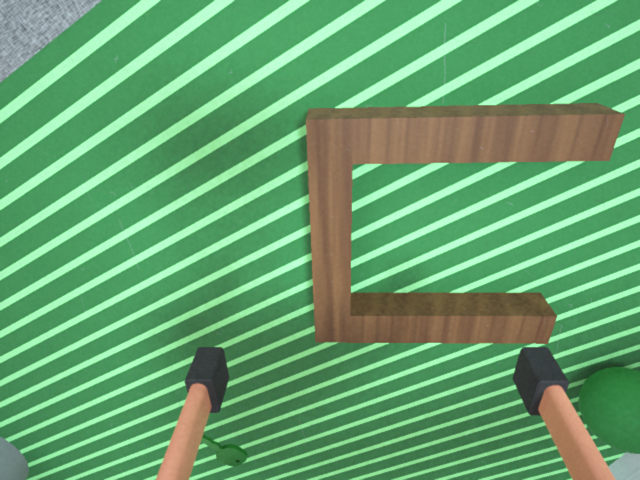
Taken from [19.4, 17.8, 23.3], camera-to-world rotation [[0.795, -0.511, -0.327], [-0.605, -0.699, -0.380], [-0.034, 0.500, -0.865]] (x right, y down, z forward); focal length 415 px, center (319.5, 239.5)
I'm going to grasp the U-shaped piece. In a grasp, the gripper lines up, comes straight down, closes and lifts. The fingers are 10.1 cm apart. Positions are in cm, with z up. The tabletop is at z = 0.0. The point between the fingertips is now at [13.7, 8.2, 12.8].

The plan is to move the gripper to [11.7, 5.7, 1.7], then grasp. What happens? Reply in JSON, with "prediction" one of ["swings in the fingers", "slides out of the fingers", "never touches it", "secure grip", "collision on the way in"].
{"prediction": "secure grip"}

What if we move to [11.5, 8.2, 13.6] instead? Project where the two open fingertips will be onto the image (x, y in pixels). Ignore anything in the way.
[176, 404] and [462, 406]

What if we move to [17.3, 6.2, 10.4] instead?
[339, 309] and [601, 308]

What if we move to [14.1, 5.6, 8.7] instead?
[291, 325] and [513, 325]

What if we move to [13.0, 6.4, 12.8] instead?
[245, 398] and [517, 399]
